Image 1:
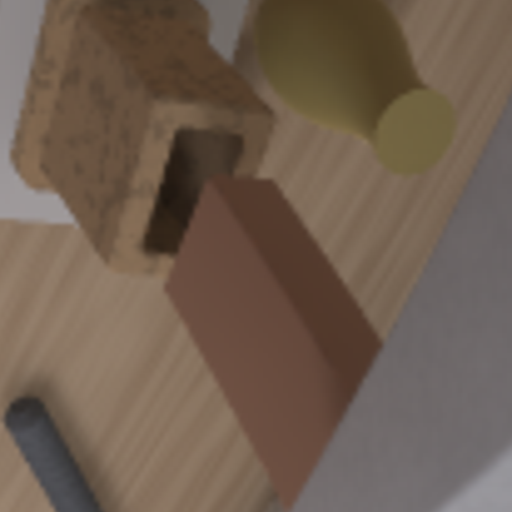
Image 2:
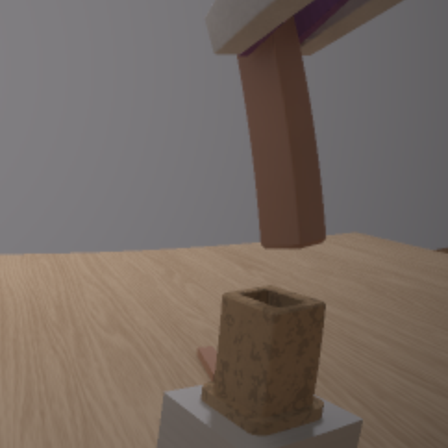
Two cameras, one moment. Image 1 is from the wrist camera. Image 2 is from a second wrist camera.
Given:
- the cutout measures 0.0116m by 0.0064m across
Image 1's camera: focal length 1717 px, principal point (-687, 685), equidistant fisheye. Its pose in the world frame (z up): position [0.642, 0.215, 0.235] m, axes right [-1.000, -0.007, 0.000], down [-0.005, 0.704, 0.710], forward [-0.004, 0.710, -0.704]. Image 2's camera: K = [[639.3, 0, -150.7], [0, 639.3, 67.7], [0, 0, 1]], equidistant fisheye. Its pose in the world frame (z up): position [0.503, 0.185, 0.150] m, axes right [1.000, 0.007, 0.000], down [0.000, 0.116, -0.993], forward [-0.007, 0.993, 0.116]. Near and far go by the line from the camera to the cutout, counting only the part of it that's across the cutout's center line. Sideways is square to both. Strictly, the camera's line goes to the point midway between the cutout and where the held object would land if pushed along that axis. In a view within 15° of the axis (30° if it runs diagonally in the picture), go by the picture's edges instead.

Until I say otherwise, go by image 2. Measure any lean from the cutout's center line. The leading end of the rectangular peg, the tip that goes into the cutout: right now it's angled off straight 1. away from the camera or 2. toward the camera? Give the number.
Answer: 2
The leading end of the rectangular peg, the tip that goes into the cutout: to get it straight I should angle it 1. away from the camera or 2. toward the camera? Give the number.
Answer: 1
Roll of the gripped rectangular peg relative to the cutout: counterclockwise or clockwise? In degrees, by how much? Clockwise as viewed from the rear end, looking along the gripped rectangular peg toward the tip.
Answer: 0°
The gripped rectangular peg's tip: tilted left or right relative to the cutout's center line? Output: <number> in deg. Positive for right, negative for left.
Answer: 7
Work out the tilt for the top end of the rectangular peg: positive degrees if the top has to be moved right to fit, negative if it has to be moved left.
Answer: +7°
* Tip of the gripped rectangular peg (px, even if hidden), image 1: (215, 230)
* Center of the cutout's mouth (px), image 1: (193, 194)
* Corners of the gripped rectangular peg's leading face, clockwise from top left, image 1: (209, 174), (264, 179), (219, 282), (166, 280)
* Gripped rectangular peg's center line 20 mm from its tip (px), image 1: (328, 415)
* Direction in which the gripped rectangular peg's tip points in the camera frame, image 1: [-0.05, -0.79, 0.61]
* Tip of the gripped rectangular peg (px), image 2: (293, 246)
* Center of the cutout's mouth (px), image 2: (272, 297)
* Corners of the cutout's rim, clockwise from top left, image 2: (239, 293), (268, 288), (308, 301), (278, 307)
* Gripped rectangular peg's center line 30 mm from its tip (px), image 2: (270, 65)
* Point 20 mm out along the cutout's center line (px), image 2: (278, 176)
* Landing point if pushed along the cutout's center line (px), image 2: (289, 297)
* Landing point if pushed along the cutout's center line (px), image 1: (172, 174)
